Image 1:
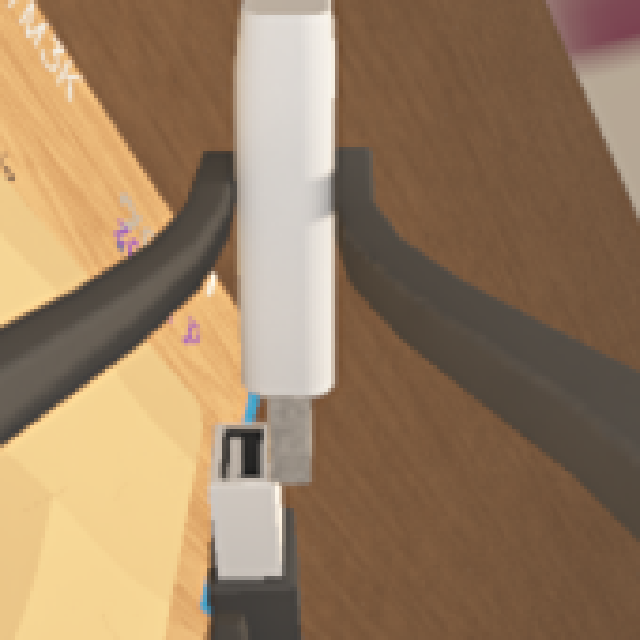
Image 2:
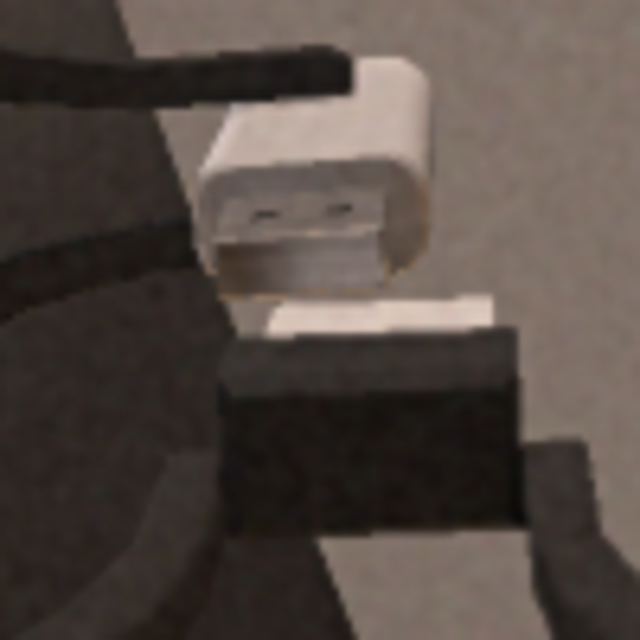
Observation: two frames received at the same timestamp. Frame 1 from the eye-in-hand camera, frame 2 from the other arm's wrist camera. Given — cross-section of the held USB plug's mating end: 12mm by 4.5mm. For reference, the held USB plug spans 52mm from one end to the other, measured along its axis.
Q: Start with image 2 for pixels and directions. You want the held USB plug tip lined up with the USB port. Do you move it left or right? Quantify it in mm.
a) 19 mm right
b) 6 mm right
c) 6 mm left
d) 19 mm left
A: b
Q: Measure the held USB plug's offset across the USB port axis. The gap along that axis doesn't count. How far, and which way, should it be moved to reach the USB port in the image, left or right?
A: 6 mm right
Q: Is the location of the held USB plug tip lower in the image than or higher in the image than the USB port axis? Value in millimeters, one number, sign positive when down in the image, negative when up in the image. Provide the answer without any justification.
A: -6
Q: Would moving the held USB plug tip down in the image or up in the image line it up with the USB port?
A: Down
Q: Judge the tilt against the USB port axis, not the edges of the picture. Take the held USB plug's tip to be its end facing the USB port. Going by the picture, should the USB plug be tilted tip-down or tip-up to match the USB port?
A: tip-up
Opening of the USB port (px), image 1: (242, 452)
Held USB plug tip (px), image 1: (291, 457)
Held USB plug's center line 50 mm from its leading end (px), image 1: (286, 23)
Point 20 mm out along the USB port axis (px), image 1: (228, 298)
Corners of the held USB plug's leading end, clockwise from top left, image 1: (273, 430), (312, 431), (310, 484), (268, 484)
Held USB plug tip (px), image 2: (299, 264)
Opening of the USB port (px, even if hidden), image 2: (386, 352)
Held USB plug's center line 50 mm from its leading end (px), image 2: (337, 112)
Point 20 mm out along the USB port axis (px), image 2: (395, 284)
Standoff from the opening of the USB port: 2 mm
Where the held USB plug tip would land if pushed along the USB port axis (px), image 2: (296, 273)
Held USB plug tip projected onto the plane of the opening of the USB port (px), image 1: (292, 475)
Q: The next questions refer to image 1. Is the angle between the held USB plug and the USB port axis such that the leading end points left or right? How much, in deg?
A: Left, 3°
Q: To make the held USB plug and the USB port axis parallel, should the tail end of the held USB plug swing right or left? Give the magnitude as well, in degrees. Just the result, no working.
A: Left, 3°
